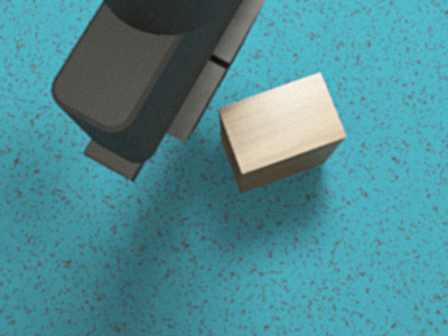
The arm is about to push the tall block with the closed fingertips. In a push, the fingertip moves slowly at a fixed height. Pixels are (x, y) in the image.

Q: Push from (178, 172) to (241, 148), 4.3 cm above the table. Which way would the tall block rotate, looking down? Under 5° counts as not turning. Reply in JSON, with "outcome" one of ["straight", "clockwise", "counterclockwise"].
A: {"outcome": "straight"}

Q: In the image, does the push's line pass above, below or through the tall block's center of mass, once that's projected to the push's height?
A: Through it

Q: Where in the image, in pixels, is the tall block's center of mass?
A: (276, 138)

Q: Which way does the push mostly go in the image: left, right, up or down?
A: right
